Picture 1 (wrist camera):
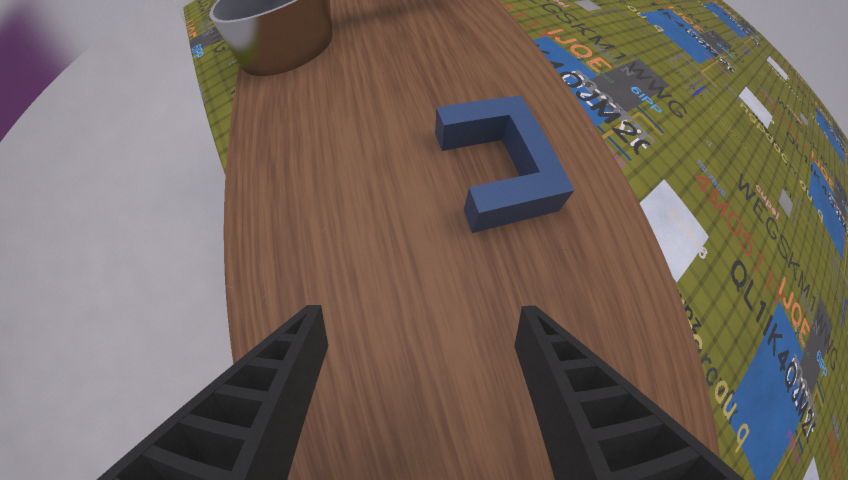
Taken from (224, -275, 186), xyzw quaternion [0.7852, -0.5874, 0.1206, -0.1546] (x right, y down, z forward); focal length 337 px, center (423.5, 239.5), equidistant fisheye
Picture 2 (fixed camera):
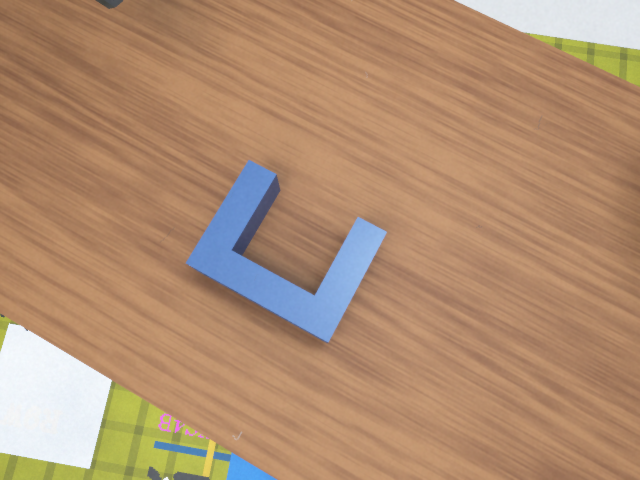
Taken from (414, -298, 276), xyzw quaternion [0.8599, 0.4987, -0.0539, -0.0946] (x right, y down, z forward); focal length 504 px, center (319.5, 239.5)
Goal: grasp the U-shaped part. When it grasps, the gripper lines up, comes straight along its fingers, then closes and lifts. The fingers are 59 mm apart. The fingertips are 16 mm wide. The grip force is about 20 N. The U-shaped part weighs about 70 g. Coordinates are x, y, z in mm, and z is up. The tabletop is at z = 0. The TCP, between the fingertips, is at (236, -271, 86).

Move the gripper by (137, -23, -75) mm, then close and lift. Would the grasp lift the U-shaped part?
Yes.

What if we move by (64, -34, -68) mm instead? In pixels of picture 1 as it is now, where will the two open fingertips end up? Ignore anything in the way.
(461, 248) and (562, 248)

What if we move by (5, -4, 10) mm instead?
(332, 309) and (542, 308)
